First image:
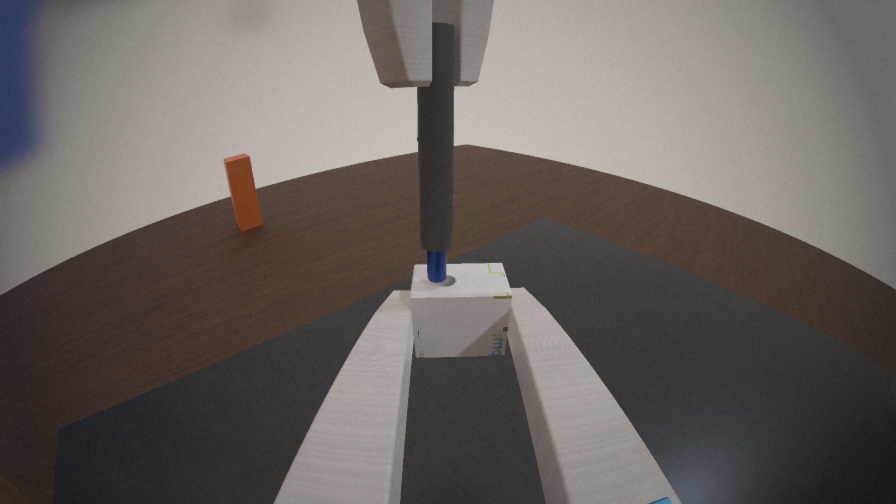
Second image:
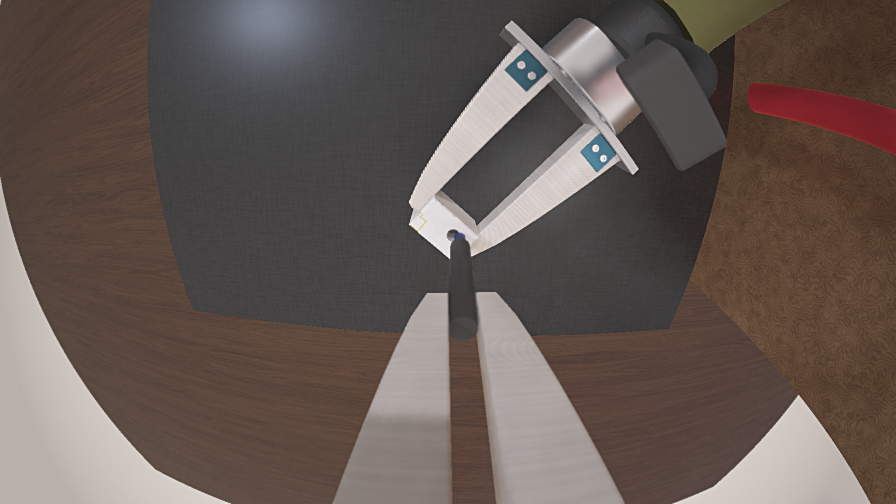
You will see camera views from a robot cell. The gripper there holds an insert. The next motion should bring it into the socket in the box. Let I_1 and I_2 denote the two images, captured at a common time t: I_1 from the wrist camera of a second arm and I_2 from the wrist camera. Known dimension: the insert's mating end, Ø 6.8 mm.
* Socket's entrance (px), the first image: x=445, y=280
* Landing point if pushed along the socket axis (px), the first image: x=437, y=284
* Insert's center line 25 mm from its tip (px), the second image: x=460, y=256
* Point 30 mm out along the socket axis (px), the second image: x=454, y=257
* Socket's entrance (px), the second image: x=453, y=235
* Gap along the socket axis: 2.6 mm
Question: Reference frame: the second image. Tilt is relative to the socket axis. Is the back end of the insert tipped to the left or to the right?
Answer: left
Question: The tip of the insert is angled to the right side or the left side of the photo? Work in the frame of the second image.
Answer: It is angled to the right side.
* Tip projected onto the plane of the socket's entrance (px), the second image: x=459, y=236
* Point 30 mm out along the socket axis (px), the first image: x=443, y=203
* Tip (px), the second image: x=459, y=237
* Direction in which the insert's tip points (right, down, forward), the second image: [0.02, -0.43, 0.90]
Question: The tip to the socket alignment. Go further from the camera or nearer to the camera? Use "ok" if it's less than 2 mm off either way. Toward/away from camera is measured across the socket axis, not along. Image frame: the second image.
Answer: ok
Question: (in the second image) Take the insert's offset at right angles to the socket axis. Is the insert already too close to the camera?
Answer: No
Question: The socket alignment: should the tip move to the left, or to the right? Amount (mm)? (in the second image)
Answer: 3.7 mm left
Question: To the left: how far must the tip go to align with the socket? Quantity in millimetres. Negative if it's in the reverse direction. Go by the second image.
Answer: 3.7
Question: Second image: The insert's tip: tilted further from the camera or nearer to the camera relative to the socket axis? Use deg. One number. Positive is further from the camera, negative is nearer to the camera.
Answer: -0.3
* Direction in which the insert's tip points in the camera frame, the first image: [-0.01, 0.89, 0.45]
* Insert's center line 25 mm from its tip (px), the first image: x=436, y=211
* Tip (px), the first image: x=436, y=277
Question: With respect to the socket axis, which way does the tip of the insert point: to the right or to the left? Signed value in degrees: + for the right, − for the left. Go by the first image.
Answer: -0.9
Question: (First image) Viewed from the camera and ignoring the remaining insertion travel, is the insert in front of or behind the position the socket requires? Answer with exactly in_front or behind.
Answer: in_front
